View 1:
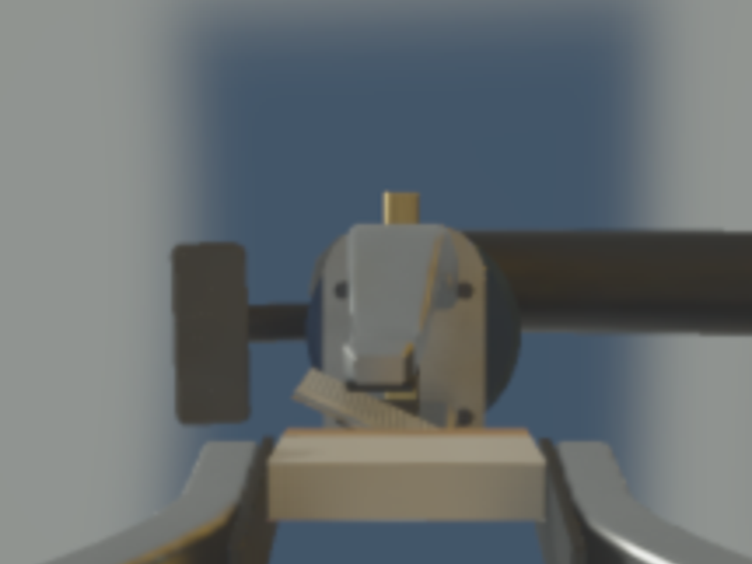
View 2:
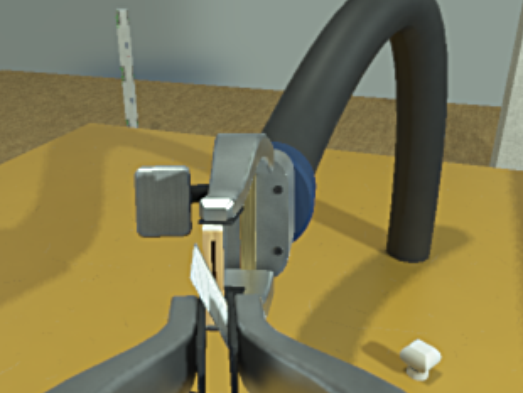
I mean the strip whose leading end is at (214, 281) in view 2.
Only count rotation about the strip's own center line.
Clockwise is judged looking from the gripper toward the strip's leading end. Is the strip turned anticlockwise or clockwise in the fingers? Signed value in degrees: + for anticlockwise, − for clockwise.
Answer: 25
